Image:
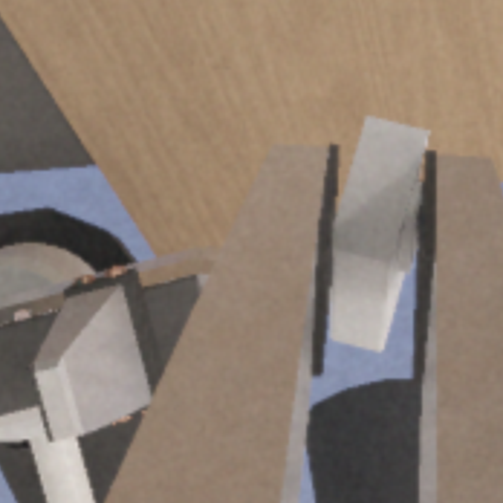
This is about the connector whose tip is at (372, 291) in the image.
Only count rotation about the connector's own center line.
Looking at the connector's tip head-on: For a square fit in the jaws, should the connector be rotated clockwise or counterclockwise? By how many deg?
Clockwise, 11.2°
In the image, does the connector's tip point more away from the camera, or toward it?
Away
